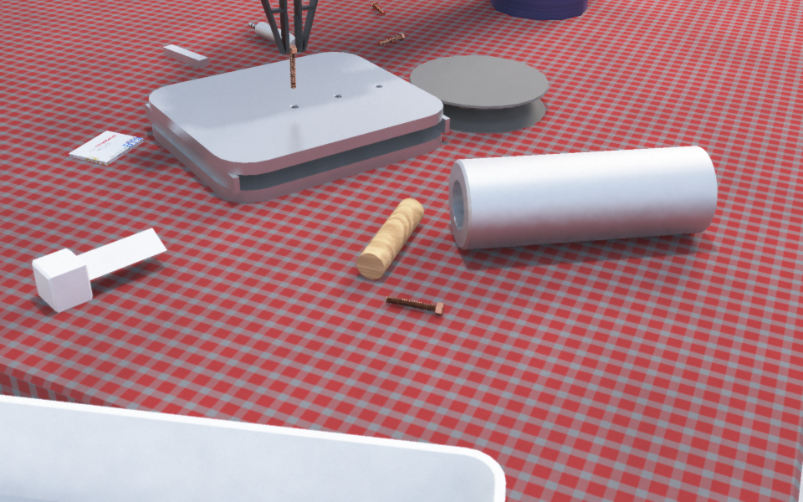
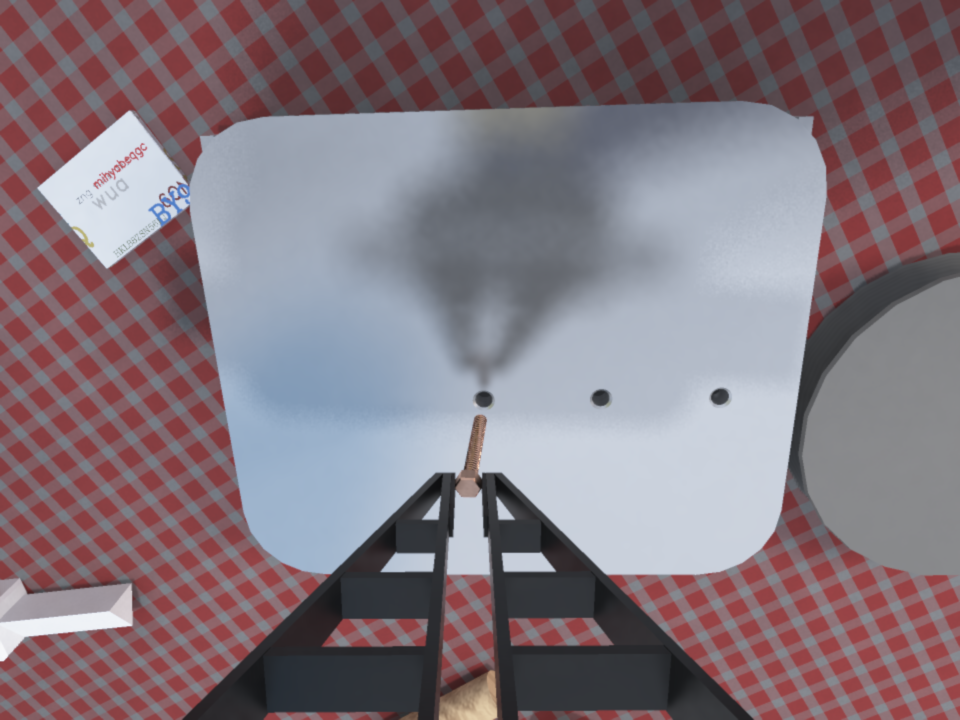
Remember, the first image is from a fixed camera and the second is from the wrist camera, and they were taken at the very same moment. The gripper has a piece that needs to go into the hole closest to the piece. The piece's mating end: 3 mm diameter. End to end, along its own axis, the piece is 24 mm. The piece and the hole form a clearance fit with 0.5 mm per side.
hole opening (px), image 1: (294, 106)
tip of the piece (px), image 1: (293, 87)
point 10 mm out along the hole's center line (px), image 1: (294, 88)
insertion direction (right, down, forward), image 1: [-0.02, 0.85, 0.52]
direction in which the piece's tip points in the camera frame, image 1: [-0.04, 0.77, 0.64]
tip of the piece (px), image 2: (480, 419)
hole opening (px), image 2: (483, 400)
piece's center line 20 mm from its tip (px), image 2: (469, 475)
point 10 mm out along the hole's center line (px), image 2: (482, 418)
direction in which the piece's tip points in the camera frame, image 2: [0.10, -0.47, 0.88]
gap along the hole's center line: 10.7 mm
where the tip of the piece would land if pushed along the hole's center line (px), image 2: (482, 399)
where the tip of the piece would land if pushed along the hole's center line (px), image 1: (294, 106)
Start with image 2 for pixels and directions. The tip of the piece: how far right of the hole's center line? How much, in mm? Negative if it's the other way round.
-0.3
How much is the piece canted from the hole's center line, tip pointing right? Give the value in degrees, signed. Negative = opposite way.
3
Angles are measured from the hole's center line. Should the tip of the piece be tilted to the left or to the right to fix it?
The tip should be tilted to the left.
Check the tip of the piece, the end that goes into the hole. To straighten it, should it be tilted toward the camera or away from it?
Away from it
